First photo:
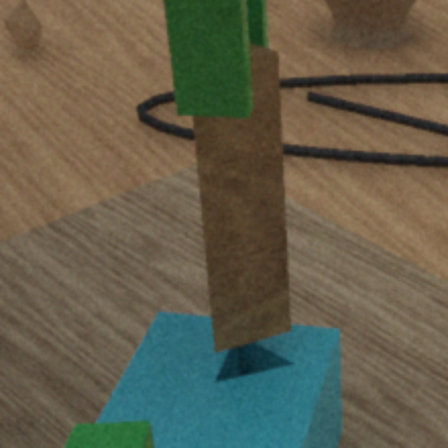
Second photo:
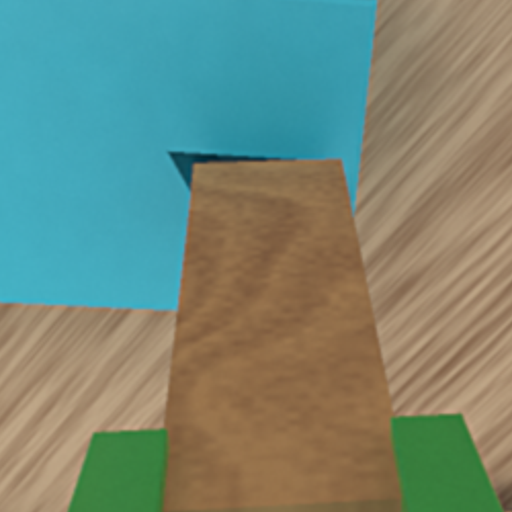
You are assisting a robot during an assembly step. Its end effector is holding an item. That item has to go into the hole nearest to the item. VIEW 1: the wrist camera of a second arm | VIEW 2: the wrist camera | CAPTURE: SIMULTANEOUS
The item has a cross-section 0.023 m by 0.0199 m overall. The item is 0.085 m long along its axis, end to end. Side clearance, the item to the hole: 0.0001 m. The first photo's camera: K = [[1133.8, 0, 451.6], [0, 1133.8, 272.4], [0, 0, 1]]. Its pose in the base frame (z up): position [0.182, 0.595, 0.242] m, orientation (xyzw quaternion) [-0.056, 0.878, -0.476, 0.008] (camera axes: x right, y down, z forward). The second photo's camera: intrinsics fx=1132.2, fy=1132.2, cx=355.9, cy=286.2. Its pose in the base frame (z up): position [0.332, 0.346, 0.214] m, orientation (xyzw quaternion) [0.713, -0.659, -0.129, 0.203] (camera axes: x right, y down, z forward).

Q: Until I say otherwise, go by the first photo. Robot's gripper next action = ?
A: Roll the item 6° clockwise, as seen from its tail end. Shift the item 0.5 mm to the right and 5.4 mm toward the viewer. Then guide it straight in.
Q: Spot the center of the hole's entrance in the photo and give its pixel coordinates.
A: (248, 359)
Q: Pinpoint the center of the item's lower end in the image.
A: (244, 329)
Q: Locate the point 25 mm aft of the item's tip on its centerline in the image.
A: (239, 255)
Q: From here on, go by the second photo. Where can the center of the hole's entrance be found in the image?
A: (237, 194)
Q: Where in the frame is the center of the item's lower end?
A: (270, 200)
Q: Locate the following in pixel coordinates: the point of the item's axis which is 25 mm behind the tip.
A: (273, 270)
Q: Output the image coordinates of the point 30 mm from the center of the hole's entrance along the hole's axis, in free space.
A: (236, 276)
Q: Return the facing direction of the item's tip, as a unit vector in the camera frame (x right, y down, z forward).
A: [-0.08, -0.46, 0.88]
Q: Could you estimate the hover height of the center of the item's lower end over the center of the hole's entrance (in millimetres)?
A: 6.7 mm
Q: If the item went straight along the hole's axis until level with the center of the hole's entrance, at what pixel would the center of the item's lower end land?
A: (269, 184)
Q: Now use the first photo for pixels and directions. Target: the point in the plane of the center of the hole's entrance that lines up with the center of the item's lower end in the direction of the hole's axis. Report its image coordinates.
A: (246, 348)
